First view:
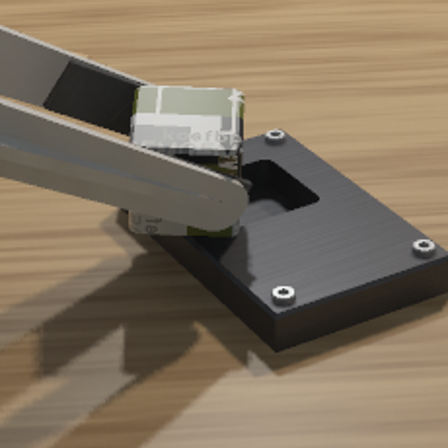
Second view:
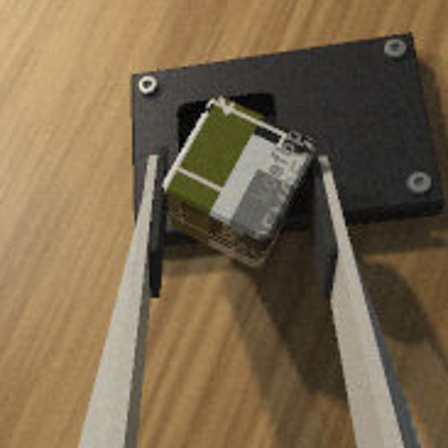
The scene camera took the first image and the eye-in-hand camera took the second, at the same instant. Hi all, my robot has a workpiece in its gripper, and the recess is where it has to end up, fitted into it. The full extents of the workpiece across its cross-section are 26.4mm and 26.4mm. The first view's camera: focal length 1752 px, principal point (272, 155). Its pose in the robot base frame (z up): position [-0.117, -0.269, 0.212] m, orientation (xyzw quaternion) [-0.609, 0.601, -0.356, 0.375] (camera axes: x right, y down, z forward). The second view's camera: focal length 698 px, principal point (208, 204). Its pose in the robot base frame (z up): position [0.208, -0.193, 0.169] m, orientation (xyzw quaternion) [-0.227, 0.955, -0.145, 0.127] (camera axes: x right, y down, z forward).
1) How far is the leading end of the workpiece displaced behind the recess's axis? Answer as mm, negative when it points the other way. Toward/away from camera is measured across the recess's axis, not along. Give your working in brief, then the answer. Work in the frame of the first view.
The first view: bottom at (186, 203), recess at (249, 192)
The second view: bottom at (235, 203), recess at (228, 142)
Let g be the gap along the axis, d the offset away from the first view's camera, and s the offset to the right in the first view
s ≈ -15.8 mm
In the first view it looks -2.3 mm out along the axis: 0.88 g + 0.48 d + 0.01 s = -2.3
In the second view it looks -3.4 mm across the axis (right is positive): -0.74 d + 0.67 s = -3.4
Solving: g = 2.9 mm, d = -9.7 mm
Final answer: -9.7

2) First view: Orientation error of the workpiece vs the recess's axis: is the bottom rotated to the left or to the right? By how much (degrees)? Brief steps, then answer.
Bottom at (186, 203)
20 mm back along its center line: (187, 138)
If it were straight, that would be at (182, 130)
The difference has a component of 4.6 px to the right
At about 4.19 px/mm, that's 4.6 / 4.19 = 1.1 mm
Its top leans asin(1.1 / 20) = 3° that way, so its bottom points to the left
Final answer: 3 deg left

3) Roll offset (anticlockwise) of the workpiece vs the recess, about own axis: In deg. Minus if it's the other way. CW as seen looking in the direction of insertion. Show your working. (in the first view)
Across its bottom, its midline runs from (136, 201) to (235, 205)
Matched to the recess, that would run from (141, 218) to (229, 189)
So it's rolled about 31° clockwise
Final answer: -31

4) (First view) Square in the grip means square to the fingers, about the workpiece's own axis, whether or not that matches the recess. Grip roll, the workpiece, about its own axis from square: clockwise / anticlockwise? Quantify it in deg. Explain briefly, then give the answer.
Across its bottom, its midline runs from (136, 201) to (235, 205)
Square in the fingers, that would run from (140, 216) to (231, 191)
So it's rolled about 27° clockwise
Final answer: 27 deg clockwise

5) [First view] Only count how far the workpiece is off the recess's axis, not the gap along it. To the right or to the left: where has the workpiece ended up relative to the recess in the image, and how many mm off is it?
To the left, 15.8 mm

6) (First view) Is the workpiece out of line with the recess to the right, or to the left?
left

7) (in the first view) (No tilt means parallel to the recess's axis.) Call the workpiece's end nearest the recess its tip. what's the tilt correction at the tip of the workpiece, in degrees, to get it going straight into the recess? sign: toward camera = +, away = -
+10°

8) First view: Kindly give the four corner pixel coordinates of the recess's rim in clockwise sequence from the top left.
(176, 184), (268, 157), (324, 200), (229, 230)

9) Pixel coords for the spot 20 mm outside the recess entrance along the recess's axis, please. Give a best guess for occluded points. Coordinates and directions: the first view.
(247, 121)

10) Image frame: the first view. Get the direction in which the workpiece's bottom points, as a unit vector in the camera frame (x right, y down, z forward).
[-0.05, 0.79, 0.61]

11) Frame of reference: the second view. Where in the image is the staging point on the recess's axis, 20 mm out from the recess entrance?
(215, 107)

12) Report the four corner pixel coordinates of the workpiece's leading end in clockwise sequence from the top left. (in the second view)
(214, 143), (299, 183), (257, 266), (170, 222)

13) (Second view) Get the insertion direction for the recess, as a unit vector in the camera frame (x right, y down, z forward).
[0.18, 0.33, 0.93]

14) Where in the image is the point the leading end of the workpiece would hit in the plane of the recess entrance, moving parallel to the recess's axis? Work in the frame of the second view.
(237, 206)

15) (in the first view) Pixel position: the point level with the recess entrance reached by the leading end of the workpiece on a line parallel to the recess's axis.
(186, 213)

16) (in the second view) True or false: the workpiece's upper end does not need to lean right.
true

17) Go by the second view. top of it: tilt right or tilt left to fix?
left

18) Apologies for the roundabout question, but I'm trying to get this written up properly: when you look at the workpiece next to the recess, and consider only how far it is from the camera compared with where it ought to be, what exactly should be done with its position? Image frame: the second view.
Move it farther from the camera
